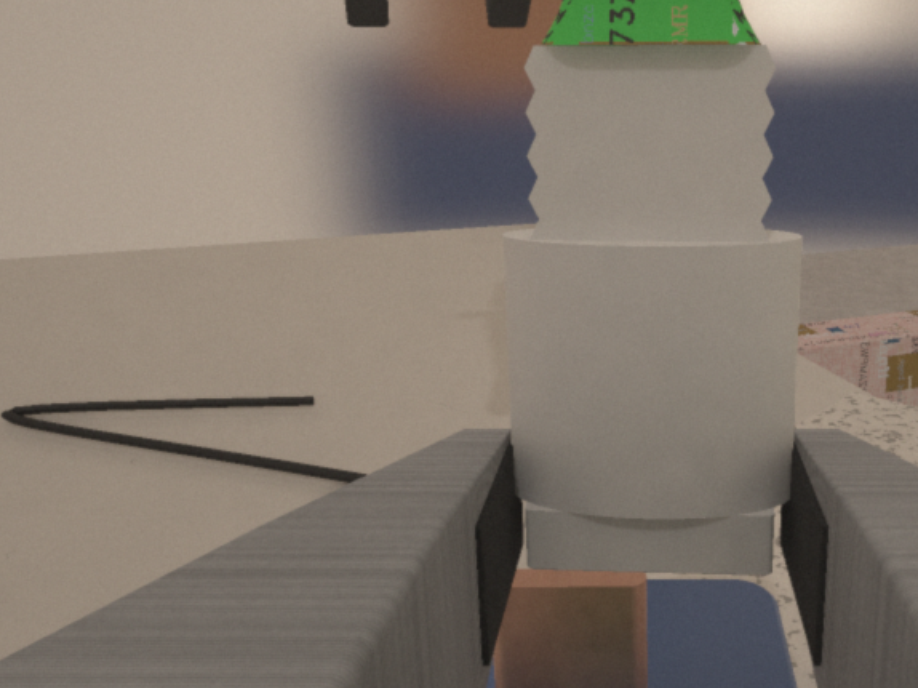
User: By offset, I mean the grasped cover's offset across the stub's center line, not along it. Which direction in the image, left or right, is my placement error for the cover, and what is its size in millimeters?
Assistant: Right, 12 mm

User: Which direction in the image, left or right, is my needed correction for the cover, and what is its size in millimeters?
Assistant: Left, 12 mm

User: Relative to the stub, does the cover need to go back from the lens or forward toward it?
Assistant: Back from the lens, 10 mm.

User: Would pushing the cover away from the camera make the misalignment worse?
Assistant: No

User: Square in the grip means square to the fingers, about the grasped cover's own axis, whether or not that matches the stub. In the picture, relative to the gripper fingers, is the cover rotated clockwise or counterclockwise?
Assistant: It's rotated clockwise.

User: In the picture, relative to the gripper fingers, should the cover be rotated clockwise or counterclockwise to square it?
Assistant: It should be rotated counterclockwise.

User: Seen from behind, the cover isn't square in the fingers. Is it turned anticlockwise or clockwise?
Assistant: clockwise

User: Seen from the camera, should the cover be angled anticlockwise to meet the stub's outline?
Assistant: Yes

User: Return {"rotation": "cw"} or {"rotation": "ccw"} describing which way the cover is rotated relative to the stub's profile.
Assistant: {"rotation": "cw"}
